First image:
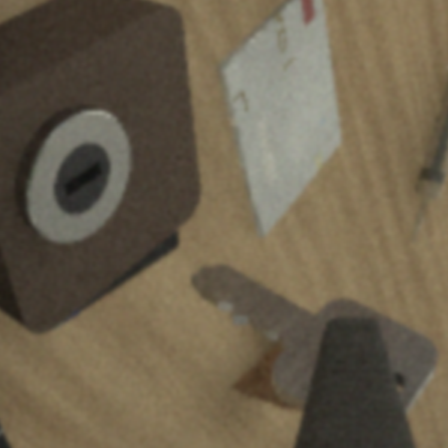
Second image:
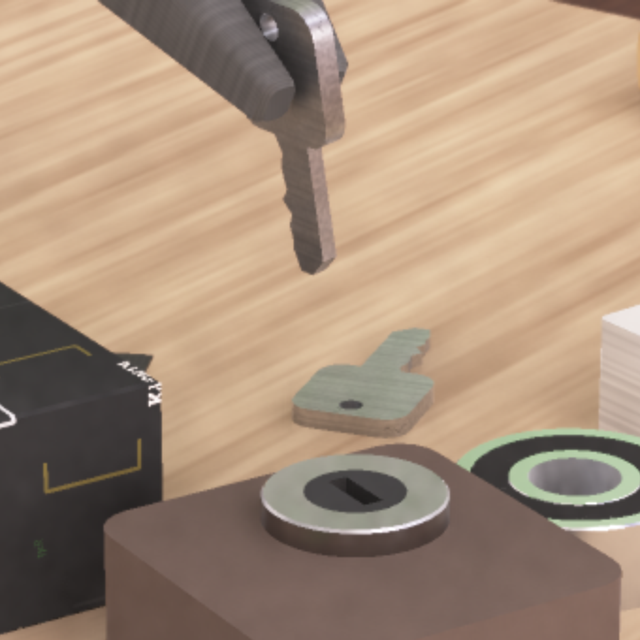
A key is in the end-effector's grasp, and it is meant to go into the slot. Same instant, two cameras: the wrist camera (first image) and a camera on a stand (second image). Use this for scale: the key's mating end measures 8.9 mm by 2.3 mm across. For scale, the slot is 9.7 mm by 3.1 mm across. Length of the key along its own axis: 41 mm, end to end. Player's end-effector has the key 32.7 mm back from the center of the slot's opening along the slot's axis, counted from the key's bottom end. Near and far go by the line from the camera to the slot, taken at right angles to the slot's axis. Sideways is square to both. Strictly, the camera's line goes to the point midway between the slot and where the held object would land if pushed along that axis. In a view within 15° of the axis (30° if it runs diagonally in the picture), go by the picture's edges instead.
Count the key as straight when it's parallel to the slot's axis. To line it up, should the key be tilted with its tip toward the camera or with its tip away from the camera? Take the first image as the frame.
Tilt it 5° with its tip away from the camera.
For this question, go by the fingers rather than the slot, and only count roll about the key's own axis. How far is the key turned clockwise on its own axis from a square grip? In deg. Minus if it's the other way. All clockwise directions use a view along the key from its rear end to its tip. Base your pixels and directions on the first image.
0
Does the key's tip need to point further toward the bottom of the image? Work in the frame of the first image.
Yes
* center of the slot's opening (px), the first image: (82, 179)
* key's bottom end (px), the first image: (196, 275)
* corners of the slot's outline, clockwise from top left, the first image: (63, 184), (99, 160), (101, 173), (66, 197)
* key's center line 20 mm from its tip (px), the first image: (295, 335)
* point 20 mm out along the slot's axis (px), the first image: (160, 216)
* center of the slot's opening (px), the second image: (355, 491)
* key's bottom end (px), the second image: (313, 270)
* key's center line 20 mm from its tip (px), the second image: (295, 139)
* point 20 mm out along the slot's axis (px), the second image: (355, 362)
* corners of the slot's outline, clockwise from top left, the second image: (327, 482), (346, 477), (382, 500), (364, 505)
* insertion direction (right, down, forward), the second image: [0.02, 0.91, 0.41]
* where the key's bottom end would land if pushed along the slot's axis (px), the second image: (313, 482)
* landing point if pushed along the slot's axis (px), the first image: (64, 207)
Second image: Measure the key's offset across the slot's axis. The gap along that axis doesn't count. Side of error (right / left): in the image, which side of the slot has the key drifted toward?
Left
